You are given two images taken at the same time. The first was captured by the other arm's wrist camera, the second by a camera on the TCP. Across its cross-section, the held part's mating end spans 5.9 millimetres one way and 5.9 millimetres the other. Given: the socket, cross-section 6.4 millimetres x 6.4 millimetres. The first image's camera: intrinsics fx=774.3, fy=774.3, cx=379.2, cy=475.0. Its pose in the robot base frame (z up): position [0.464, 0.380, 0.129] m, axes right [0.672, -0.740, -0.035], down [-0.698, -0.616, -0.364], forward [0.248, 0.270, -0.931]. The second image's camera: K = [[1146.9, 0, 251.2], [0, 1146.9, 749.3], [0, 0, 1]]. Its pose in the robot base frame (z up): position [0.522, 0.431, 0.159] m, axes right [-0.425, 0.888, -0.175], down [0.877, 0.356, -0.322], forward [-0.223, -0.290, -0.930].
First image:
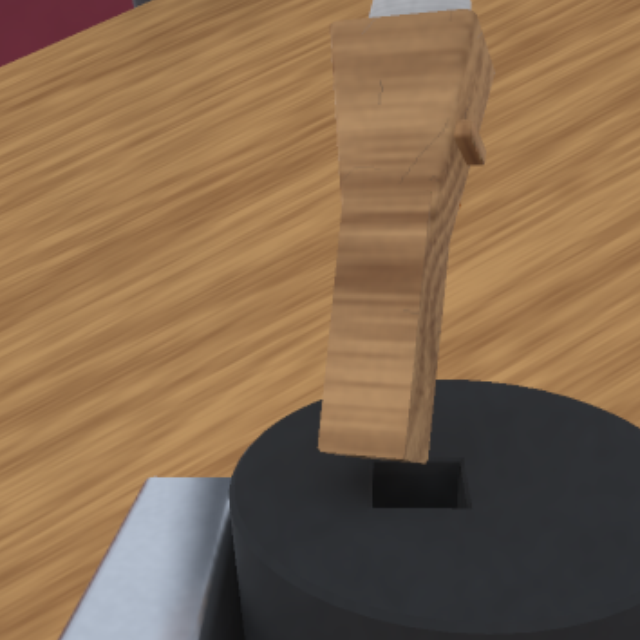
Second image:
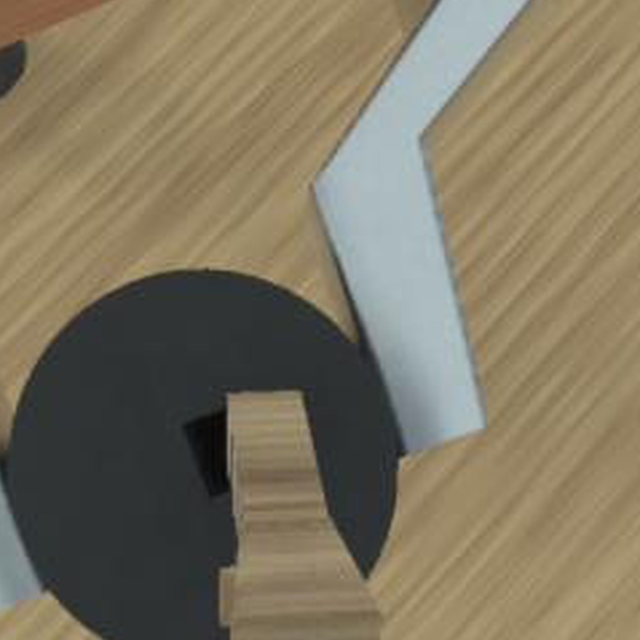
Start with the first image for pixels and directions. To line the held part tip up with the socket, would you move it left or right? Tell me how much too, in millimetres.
3.0 mm right

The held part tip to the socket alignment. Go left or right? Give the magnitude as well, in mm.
3.0 mm right

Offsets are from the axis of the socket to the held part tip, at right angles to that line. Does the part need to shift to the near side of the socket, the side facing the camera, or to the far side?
far
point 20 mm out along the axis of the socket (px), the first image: [427, 182]
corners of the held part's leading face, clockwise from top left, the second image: [226, 391], [299, 389], [296, 452], [226, 455]
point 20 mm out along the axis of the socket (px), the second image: [230, 463]
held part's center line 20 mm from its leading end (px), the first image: [403, 163]

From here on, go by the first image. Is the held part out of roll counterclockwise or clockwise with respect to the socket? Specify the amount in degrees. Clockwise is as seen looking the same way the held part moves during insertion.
19° clockwise

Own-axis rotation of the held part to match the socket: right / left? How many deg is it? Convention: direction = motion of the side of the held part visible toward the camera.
19° right
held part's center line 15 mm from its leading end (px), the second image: [282, 537]
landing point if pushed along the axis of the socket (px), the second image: [261, 422]
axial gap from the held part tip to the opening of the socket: 2.5 mm
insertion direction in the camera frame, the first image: [0.00, 0.86, 0.51]
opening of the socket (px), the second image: [232, 448]
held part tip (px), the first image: [374, 458]
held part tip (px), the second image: [262, 422]
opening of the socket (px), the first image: [418, 481]
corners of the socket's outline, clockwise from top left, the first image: [373, 458], [459, 458], [468, 506], [371, 505]

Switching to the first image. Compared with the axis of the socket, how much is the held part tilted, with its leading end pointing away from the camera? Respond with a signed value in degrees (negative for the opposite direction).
-31

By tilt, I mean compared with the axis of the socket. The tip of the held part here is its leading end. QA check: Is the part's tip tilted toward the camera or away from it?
The tip is tilted 31° toward the camera.
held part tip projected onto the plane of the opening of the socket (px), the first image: [374, 490]

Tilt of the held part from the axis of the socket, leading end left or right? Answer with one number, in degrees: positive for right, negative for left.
-5
